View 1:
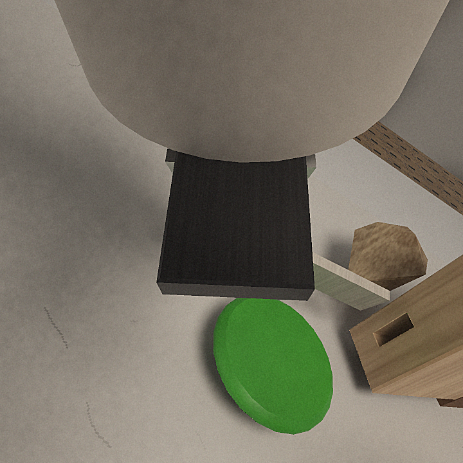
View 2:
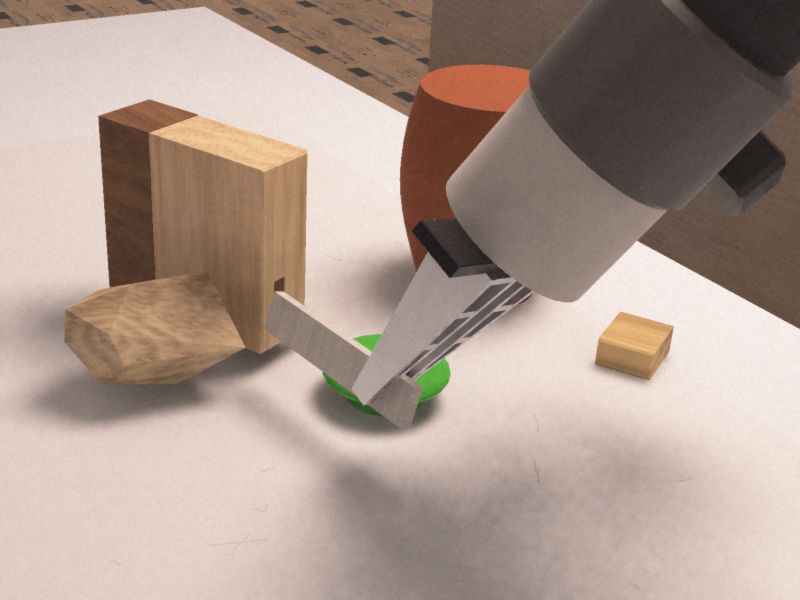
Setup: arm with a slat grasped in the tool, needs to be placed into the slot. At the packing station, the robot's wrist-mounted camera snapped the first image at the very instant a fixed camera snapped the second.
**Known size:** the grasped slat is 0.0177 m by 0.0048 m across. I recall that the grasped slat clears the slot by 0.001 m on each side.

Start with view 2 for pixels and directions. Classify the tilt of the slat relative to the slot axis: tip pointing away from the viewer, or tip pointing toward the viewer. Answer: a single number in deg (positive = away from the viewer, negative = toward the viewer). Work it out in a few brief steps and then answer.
If it were straight, the slat would be seen about 56° from end-on
It's seen about 45° from end-on
Its tail end leans 56 - 45 = 11° toward the viewer, so its tip points away from the viewer
Answer: 11
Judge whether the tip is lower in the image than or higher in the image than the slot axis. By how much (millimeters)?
5.3 mm lower
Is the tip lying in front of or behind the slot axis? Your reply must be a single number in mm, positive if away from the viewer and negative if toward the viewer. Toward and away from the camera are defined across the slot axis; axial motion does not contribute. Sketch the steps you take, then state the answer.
View 2: tip at (273, 310), slot at (279, 299)
View 1: tip at (374, 301), slot at (392, 330)
Let g be the gap along the axis, d the offset away from view 2's camera, and s the offset downward in view 2
s ≈ 5.3 mm
In view 2 it looks -0.7 mm out along the axis: 0.83 g + 0.56 d = -0.7
In view 1 it looks -11.2 mm across the axis (down is positive): 1.0 d + 0.02 s = -11.2
Solving: g = 6.8 mm, d = -11.3 mm
Answer: -11.3
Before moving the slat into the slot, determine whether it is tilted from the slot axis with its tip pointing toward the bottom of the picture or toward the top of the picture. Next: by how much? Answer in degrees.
9° up
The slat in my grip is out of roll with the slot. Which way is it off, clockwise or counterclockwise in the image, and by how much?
Clockwise, by 17°.
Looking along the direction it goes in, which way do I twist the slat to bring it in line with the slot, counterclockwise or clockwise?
Twist it 17° counterclockwise.
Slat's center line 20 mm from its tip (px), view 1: (339, 284)
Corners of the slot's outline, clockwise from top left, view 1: (373, 333), (406, 312), (413, 326), (378, 346)
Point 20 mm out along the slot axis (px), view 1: (360, 323)
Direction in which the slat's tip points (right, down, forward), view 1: [0.87, 0.42, 0.25]
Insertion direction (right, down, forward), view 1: [0.86, 0.25, 0.44]
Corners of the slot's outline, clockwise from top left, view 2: (274, 282), (284, 276), (284, 316), (274, 321)
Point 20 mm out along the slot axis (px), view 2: (315, 313)
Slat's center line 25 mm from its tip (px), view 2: (307, 334)
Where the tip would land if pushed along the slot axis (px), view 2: (261, 305)
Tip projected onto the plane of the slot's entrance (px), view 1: (384, 303)
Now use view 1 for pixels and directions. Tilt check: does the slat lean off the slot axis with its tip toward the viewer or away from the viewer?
Toward
